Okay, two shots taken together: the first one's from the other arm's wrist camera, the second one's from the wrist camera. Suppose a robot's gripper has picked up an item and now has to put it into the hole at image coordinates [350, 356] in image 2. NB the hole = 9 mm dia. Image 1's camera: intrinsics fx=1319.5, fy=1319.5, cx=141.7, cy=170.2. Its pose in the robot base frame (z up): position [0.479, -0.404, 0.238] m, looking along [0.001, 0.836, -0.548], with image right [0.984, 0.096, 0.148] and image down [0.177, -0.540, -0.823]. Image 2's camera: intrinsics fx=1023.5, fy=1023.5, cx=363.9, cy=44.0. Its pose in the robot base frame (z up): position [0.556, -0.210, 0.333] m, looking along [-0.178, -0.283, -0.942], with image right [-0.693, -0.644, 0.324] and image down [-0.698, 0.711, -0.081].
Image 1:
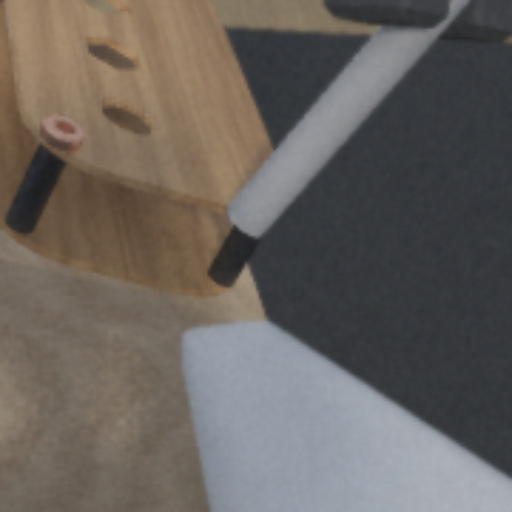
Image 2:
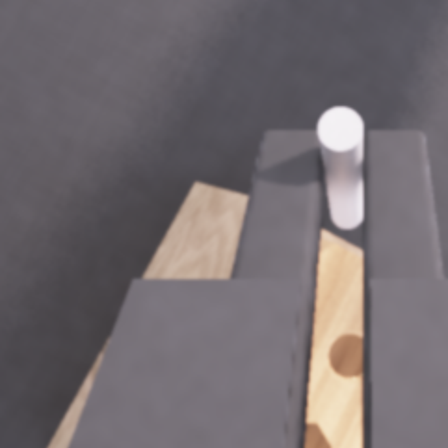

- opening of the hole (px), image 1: [129, 115]
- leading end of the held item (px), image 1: [245, 220]
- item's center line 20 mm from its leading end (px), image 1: [327, 125]
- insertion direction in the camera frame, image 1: [-0.40, 0.78, 0.47]
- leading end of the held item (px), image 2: [347, 212]
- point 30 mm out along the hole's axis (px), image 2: [363, 370]
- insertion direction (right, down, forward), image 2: [-0.09, 0.21, 0.97]
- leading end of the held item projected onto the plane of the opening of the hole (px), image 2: [346, 213]
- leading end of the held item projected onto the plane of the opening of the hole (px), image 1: [238, 232]
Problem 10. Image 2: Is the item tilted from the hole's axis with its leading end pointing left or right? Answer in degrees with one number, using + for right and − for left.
5
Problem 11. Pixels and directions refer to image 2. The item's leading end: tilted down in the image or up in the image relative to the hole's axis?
down
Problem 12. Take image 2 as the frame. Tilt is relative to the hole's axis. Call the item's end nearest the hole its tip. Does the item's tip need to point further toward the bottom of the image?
No
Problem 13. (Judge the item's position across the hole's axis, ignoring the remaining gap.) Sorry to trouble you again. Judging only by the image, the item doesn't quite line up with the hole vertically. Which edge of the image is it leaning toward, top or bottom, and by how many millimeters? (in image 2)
Top, 29.1 mm
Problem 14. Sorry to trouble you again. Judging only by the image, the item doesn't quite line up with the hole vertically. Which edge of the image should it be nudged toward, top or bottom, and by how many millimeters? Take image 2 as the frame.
Bottom, 29.1 mm
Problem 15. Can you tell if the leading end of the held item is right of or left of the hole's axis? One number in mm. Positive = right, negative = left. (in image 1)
23.5
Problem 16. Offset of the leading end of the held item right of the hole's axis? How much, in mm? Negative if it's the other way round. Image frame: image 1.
23.5
